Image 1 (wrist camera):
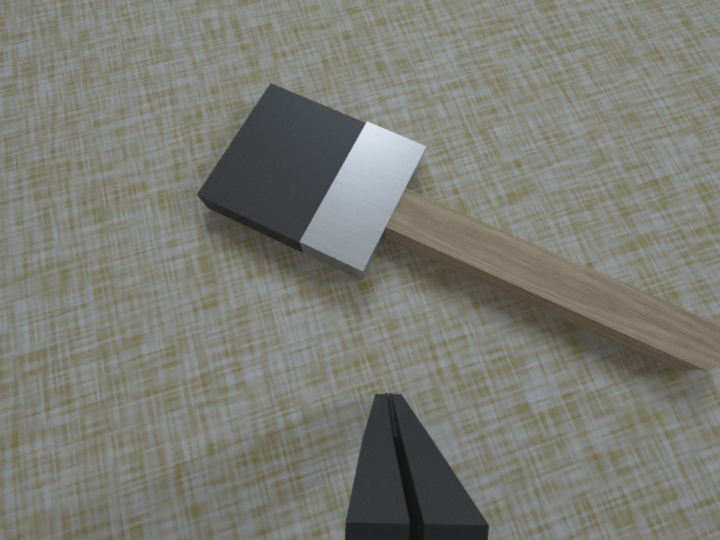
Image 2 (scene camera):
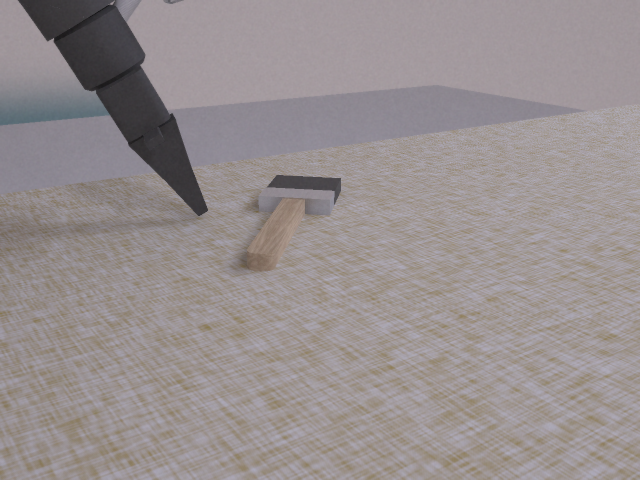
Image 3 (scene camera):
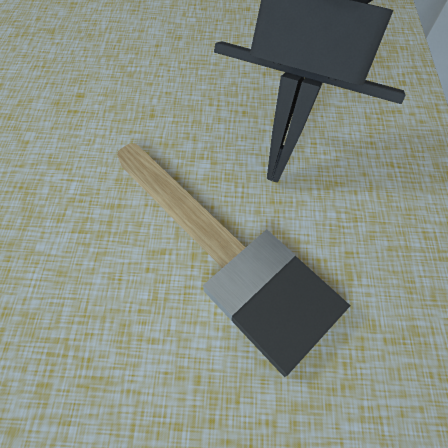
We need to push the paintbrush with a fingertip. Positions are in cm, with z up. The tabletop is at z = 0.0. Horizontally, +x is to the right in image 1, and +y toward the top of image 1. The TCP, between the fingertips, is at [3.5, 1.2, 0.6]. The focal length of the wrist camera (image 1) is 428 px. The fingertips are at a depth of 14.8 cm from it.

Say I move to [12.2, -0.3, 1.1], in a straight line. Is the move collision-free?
Yes.

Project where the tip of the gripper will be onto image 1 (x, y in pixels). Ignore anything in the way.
[659, 450]

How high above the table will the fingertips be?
1.1 cm
